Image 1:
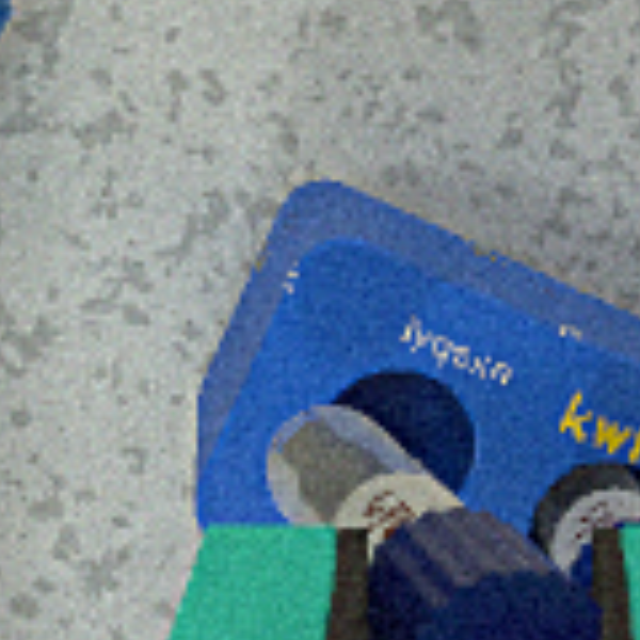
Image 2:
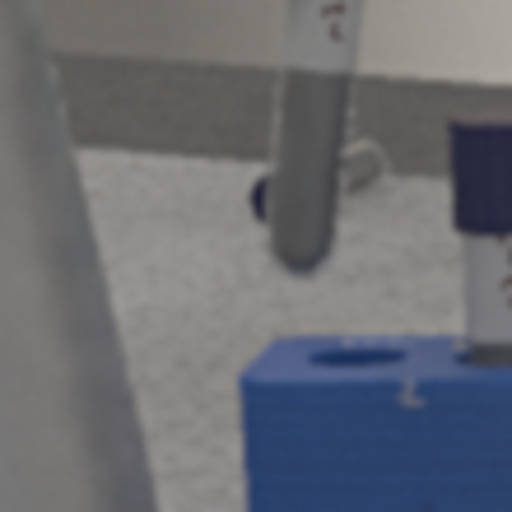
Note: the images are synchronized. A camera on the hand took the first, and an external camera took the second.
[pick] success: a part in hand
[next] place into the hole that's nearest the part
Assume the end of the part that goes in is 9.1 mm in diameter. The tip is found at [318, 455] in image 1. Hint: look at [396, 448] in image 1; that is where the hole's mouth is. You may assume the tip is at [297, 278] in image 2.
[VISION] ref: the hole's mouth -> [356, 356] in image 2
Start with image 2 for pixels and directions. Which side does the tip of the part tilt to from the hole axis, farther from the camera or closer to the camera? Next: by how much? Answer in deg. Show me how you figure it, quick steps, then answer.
If it were straight, the part would be seen about 80° from end-on
It's seen about 82° from end-on
Its rear end leans 82 - 80 = 2° farther from the camera, so its tip points closer to the camera
Answer: closer, 2 deg

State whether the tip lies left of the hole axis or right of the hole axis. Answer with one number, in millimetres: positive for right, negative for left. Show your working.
Tip at [297, 278], hole at [356, 356]
Gap along the axis ≈ 9.8 mm
Pushed straight in, it lands at [301, 358]
Its miss has a component of 55.4 px left
Scale that way ≈ 8.33 px/mm
Offset = 55.4 / 8.33 = 6.7 mm
Answer: -6.7

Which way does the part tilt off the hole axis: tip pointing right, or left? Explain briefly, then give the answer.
Tip at [297, 278]
30 mm back along its center line: [322, 28]
If it were straight, that would be at [283, 27]
The difference has a component of 39.2 px right
At about 8.52 px/mm, that's 39.2 / 8.52 = 4.6 mm
Its rear end leans asin(4.6 / 30) = 9° that way, so its tip points left
Answer: left
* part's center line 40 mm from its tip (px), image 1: [457, 609]
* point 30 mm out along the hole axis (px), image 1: [430, 549]
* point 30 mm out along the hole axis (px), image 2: [344, 108]
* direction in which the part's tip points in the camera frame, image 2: [-0.14, 0.96, 0.24]
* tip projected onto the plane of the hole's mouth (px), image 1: [312, 427]

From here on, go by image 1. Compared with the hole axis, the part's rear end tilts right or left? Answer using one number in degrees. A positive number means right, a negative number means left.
9

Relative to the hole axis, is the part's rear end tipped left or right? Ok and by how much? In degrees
right, 9 deg
